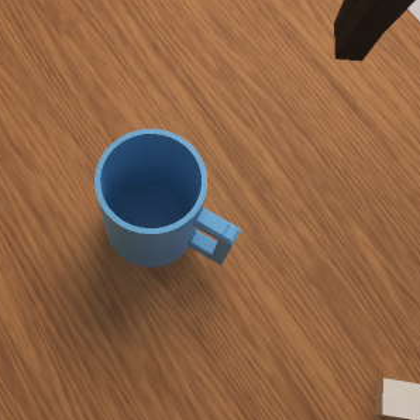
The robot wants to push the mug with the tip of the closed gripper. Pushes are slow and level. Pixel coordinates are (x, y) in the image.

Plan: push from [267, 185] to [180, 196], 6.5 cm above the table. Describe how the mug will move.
It slides along with almost no turn.
